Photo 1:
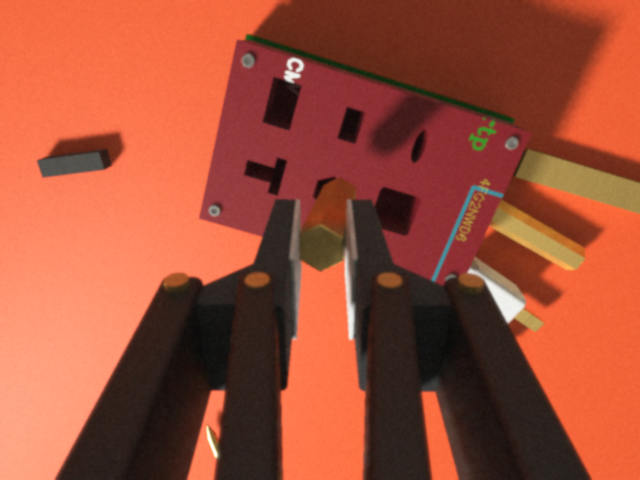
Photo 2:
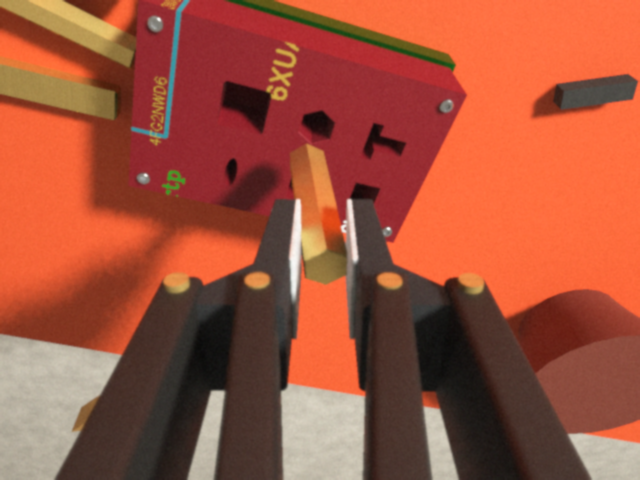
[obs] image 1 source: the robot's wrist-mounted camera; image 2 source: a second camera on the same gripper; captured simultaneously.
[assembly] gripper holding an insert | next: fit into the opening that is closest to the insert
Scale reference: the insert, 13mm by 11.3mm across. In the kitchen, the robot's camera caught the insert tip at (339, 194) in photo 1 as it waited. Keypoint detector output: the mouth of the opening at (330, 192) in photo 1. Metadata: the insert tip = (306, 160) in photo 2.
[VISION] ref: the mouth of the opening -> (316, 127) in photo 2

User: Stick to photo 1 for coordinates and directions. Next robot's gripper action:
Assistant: Tilt the insert's back end 5 degrees to the right, pivoting on its leading end. Turn it 16 degrees clockwise, as seen from its back end. Move the insert 3.6 mm to the left and 4.1 mm away from the viewer. Then push it straight in.
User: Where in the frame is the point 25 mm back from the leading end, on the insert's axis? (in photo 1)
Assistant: (332, 215)
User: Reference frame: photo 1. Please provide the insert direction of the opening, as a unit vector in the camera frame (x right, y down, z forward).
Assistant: [0.04, -0.37, 0.93]
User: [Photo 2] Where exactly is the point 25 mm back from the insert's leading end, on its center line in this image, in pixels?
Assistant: (314, 204)
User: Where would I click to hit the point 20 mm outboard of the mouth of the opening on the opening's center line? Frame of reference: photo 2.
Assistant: (317, 155)
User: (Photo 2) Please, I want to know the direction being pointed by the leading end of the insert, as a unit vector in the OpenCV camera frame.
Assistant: [-0.12, -0.65, 0.75]
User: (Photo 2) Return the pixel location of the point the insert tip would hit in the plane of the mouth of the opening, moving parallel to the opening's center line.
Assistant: (306, 137)
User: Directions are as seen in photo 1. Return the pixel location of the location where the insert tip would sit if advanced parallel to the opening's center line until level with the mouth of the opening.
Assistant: (339, 182)
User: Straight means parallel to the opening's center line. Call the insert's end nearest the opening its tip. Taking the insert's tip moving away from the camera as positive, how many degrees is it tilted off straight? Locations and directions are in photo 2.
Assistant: -2°
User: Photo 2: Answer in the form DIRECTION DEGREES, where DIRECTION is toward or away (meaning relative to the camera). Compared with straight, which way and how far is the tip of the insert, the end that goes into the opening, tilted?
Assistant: toward 2
